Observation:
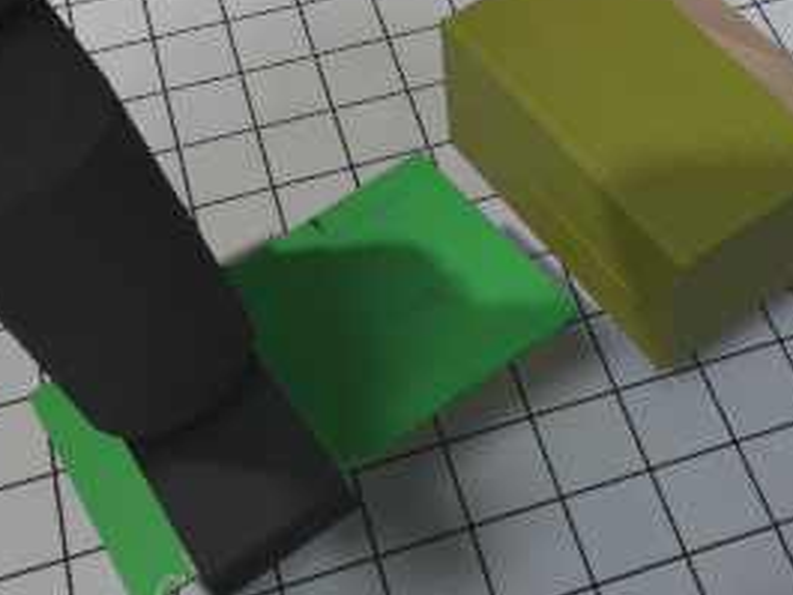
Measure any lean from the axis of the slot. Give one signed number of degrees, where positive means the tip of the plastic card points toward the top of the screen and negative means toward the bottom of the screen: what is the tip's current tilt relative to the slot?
2.2
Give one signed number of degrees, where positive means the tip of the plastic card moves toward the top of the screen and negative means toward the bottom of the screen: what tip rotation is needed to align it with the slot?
-2.2
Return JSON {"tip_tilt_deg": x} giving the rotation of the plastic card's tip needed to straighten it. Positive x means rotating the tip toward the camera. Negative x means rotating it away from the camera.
{"tip_tilt_deg": -4.7}
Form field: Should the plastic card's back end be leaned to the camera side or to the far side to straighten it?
The back end should be leaned 4.7° to the camera side.
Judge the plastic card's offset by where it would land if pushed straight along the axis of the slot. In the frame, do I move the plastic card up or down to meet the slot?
down
